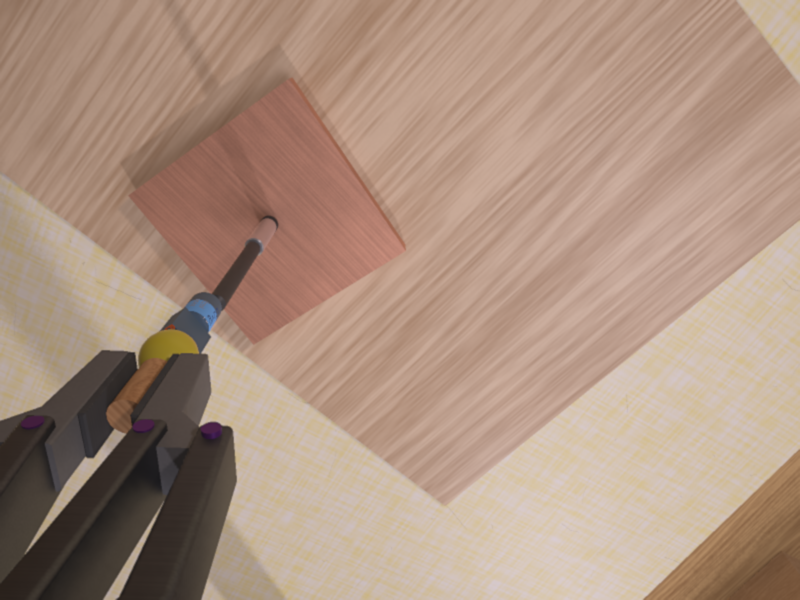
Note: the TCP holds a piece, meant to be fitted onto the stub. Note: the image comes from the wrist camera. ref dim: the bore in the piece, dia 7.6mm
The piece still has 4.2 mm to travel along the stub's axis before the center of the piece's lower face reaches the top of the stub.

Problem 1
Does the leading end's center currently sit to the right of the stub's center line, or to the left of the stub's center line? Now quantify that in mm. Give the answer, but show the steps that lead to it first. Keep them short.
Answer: Leading end at (205, 306), stub at (215, 304)
Gap along the axis ≈ 4.2 mm
Pushed straight on, it lands at (209, 301)
Its miss has a component of 6.0 px left
Scale that way ≈ 2.69 px/mm
Offset = 6.0 / 2.69 = 2.2 mm
Answer: 2.2 mm left

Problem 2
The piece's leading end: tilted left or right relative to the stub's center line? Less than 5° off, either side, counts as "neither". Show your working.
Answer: Leading end at (205, 306)
50 mm back along its center line: (156, 376)
If it were straight, that would be at (156, 377)
The difference has a component of 0.2 px left
At about 3.47 px/mm, that's 0.2 / 3.47 = 0.1 mm
Its back end leans asin(0.1 / 50) = 0° that way
Answer: neither

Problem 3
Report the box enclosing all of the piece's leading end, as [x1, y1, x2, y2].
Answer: [189, 291, 221, 320]

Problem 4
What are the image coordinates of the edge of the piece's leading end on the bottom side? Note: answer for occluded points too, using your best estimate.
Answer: (207, 320)

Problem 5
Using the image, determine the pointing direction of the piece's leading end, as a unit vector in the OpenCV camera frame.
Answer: [0.00, -0.39, 0.92]

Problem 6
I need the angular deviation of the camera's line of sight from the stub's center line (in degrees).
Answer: 29

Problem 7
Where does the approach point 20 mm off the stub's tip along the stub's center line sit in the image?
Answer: (199, 328)

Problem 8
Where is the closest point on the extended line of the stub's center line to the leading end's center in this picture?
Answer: (212, 309)
